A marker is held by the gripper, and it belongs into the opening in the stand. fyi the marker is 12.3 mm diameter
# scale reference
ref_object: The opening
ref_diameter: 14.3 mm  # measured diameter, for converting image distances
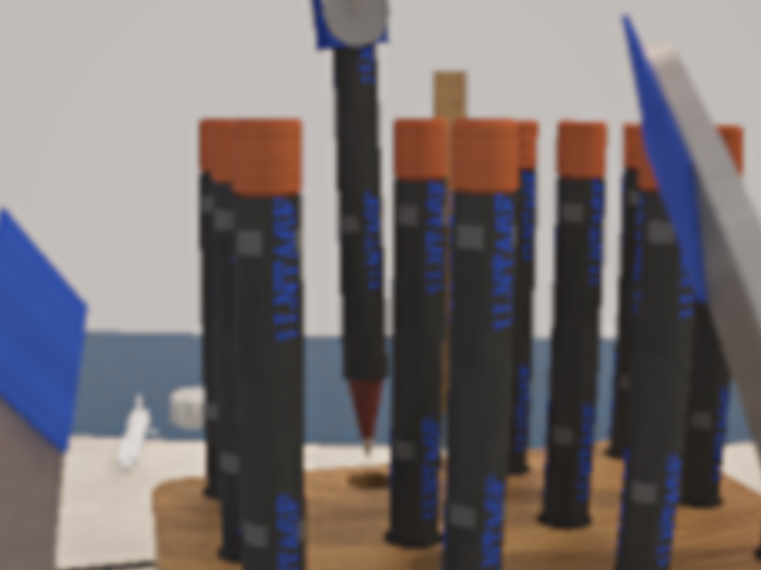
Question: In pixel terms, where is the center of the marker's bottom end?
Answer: (367, 457)
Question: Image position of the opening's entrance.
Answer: (372, 480)
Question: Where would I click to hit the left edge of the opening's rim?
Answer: (346, 480)
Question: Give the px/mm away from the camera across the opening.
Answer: 1.3
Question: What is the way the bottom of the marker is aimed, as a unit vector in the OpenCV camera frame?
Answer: [0.03, 1.00, 0.00]
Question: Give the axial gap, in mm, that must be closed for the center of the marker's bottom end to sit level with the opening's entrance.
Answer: 9.1 mm
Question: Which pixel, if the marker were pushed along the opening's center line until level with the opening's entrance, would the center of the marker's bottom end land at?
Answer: (367, 489)
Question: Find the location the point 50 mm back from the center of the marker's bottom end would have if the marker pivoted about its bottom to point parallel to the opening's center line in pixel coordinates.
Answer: (369, 272)
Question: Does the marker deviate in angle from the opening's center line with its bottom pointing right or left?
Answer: right
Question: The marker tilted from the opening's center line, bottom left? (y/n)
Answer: no
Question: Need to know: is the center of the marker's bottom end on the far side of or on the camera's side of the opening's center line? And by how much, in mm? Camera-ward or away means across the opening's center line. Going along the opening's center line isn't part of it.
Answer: Unclear from this view: somewhere between 14.0 mm to the camera's side and 3.0 mm to the camera's side. I'd look again from closer, or from another side.
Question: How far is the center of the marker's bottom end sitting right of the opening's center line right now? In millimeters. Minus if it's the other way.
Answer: -1.3
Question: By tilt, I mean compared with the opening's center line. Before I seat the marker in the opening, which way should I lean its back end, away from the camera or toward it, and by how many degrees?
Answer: Toward the camera, by 8 degrees.
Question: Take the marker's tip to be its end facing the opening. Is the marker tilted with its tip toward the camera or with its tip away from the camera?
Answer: It's tilted 8° with its tip toward the camera.
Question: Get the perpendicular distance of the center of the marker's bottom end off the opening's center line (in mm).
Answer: 7.3 mm
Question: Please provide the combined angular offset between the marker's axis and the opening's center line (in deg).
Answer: 8°
